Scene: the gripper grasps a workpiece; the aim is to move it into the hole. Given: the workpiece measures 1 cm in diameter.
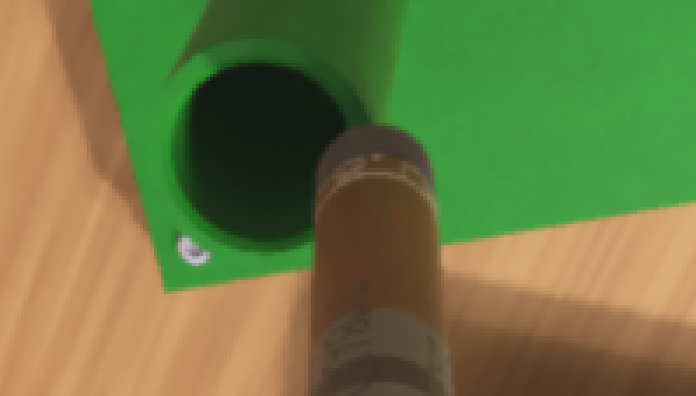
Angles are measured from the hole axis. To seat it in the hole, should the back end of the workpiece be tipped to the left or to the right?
left
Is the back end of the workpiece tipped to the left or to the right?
right
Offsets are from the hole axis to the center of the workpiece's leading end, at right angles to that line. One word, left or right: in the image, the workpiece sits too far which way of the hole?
right
